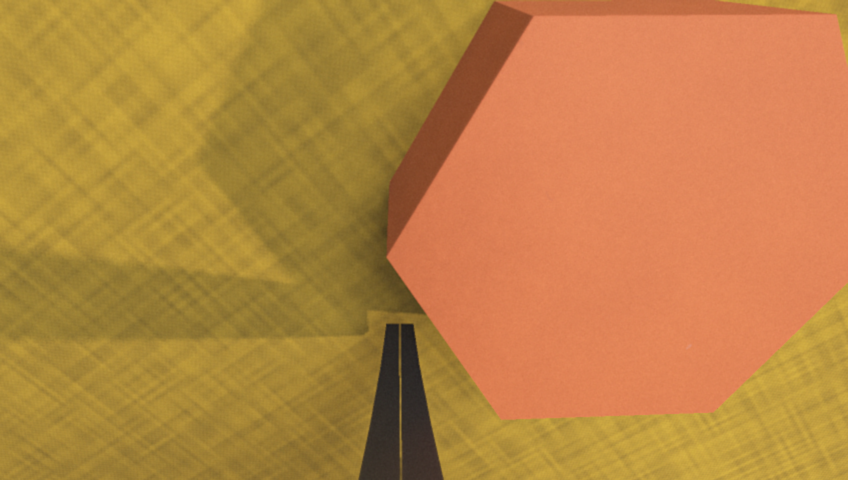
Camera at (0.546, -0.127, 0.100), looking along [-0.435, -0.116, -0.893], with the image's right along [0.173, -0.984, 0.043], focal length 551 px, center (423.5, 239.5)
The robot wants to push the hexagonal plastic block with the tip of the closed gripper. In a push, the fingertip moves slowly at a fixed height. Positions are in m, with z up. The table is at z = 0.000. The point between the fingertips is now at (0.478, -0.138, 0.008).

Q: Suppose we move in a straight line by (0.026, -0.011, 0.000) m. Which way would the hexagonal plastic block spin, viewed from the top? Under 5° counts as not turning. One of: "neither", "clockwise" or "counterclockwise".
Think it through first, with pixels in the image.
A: The push goes from (399, 340) to (479, 234).
In the image, it goes mostly up.
The center of mass is at (605, 210). Projected to the push's height, it's at (592, 194).
The push's line passes left of the center of mass.
Pushing up, left of the center of mass, turns it clockwise.
Answer: clockwise
